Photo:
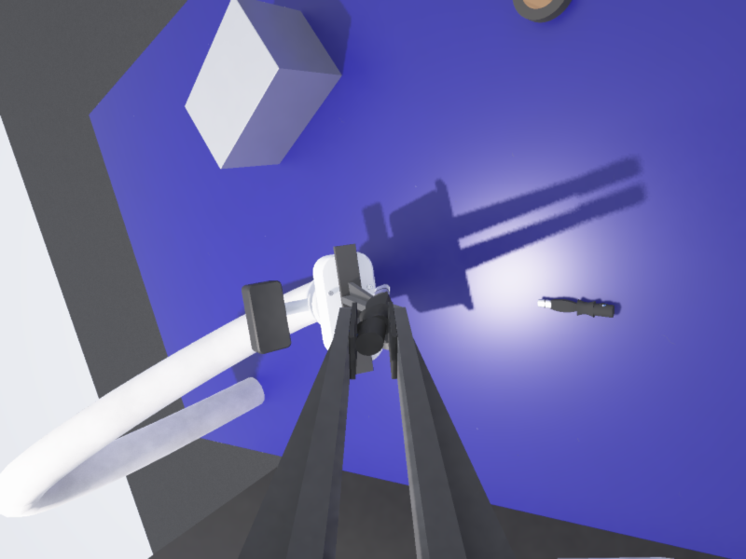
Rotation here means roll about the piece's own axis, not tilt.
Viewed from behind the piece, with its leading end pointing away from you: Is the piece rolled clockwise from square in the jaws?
No
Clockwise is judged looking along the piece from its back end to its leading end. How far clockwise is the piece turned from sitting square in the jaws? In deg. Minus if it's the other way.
-23
